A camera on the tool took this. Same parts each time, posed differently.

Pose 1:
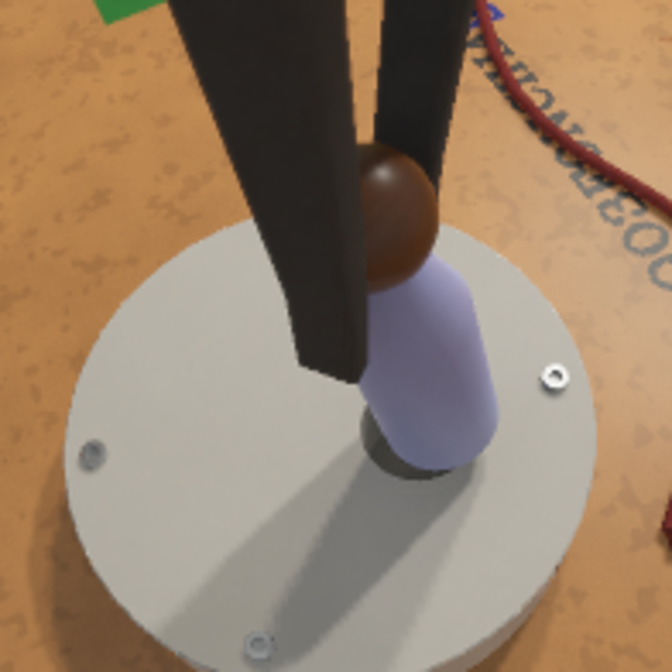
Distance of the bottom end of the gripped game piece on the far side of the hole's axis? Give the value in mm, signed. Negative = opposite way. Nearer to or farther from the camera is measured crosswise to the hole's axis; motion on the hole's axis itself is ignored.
-1
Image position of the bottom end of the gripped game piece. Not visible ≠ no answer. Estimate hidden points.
(440, 416)
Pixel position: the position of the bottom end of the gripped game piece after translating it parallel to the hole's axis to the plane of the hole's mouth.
(440, 429)
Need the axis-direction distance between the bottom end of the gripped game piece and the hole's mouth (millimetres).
6

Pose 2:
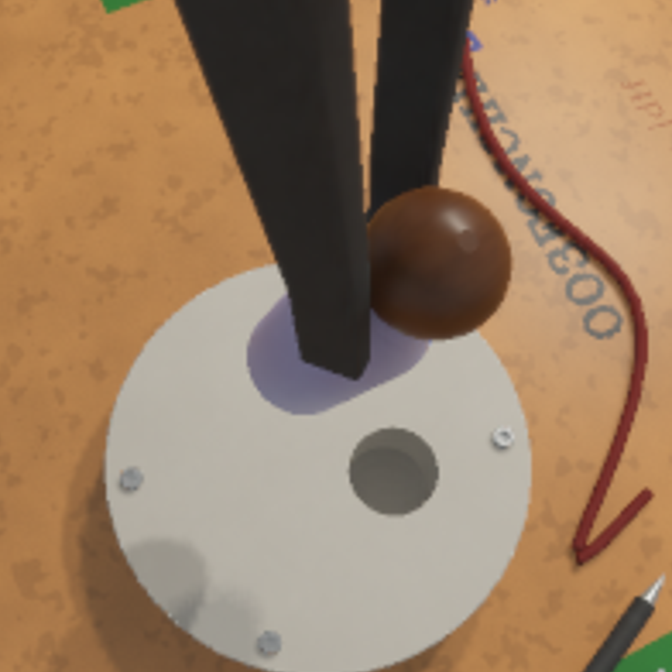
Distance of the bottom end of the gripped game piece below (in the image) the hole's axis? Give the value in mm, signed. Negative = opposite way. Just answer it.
-11
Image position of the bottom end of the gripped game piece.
(302, 358)
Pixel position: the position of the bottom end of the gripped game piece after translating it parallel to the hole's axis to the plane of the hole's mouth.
(299, 428)
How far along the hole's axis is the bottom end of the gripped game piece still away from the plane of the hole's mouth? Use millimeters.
Can't tell exactly when looking along the axis: probably 52 to 77 mm. A look from the side would settle it.

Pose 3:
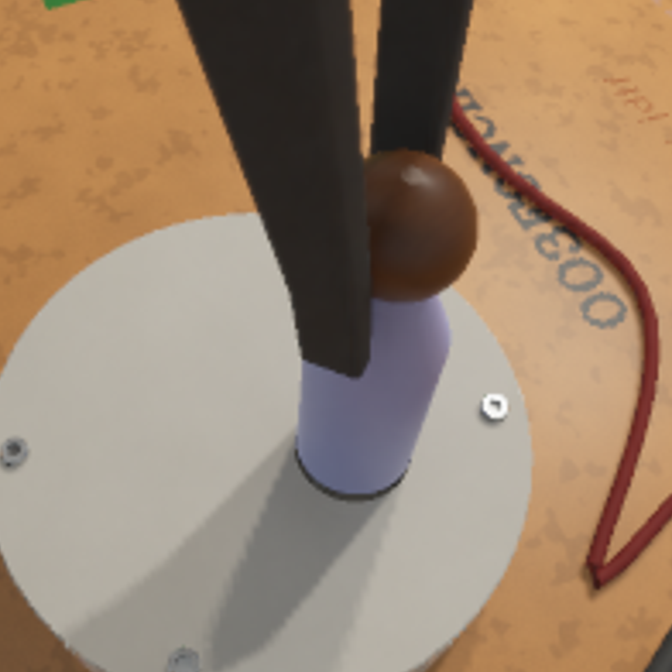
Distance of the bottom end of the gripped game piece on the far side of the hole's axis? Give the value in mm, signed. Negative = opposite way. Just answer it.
0
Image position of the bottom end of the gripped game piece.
(354, 440)
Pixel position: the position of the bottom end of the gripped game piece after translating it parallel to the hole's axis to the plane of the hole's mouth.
(353, 447)
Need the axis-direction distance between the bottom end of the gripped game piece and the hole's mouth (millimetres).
3

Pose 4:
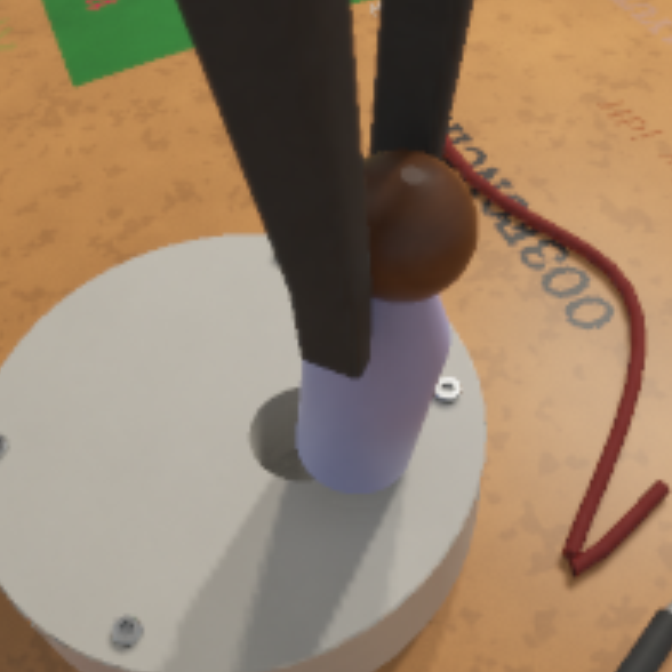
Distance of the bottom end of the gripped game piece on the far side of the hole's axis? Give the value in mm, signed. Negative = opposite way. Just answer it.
-7
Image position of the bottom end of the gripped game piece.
(354, 440)
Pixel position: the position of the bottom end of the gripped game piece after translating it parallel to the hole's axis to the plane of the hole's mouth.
(356, 454)
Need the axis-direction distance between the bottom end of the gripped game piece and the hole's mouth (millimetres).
5

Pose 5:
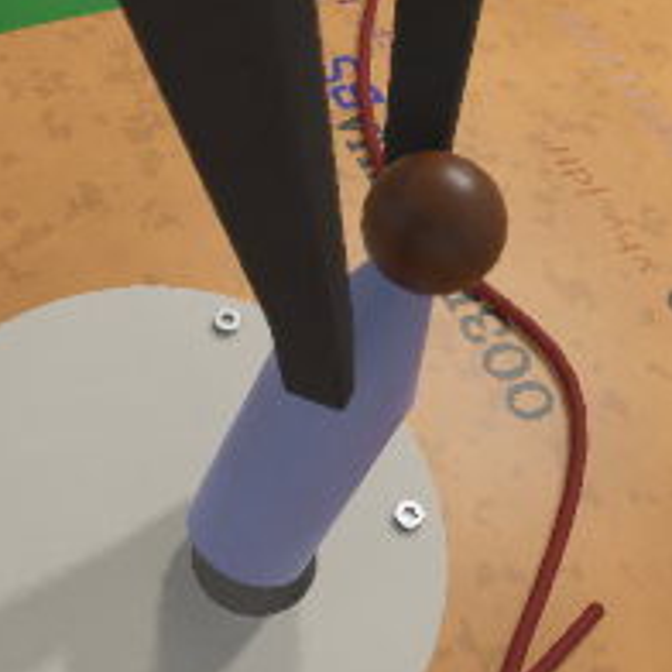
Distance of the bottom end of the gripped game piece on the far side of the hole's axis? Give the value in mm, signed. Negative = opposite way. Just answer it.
0
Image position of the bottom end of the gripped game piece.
(246, 537)
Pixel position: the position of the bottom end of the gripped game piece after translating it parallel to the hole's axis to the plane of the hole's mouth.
(242, 551)
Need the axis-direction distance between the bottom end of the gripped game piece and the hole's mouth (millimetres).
7
